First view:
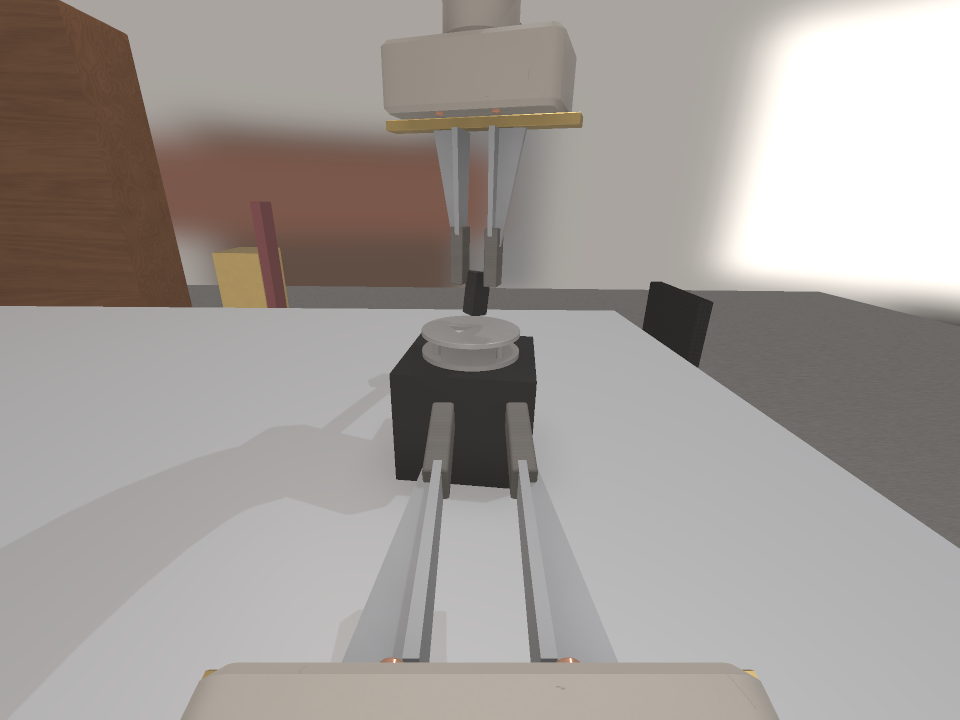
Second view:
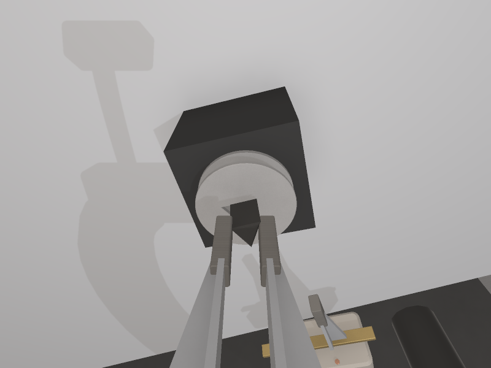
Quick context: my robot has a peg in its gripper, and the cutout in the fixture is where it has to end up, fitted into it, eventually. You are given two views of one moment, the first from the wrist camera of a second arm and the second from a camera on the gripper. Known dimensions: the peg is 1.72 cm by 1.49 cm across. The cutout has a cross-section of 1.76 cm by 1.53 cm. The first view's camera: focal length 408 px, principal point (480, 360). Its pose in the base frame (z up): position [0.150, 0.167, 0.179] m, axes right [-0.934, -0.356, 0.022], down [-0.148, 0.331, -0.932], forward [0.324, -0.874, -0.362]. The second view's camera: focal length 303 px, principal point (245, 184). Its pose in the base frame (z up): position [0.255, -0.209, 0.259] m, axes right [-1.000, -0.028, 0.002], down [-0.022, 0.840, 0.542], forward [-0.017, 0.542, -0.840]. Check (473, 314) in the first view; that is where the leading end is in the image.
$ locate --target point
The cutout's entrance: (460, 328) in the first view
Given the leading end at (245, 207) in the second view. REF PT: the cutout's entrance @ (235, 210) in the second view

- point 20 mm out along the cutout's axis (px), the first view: (460, 299)
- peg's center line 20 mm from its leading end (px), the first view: (476, 286)
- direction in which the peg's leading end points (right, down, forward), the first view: [-0.12, 0.97, 0.23]
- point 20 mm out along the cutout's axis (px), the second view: (235, 230)
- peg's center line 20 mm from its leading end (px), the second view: (246, 223)
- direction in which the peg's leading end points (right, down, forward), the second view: [-0.05, -0.40, 0.92]
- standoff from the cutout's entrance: 8 mm
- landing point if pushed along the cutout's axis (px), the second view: (245, 200)
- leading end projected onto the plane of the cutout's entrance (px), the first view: (473, 325)
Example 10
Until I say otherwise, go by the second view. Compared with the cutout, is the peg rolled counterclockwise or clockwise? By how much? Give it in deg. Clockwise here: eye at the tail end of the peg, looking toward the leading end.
1° clockwise
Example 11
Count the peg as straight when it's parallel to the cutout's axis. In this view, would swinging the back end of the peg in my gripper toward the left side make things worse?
No
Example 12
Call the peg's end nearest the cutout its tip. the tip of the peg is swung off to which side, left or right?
left
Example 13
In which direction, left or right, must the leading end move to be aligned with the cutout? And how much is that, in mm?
6 mm left
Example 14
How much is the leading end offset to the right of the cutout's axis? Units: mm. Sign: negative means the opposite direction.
+6
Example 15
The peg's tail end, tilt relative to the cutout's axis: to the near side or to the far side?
near side
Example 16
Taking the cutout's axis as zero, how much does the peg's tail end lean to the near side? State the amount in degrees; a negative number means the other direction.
+9
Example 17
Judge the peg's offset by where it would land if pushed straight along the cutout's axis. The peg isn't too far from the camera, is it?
No, it isn't.
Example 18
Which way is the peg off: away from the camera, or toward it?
toward
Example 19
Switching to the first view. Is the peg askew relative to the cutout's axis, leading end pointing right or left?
left
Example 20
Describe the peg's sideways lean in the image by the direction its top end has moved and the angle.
Right, 6°
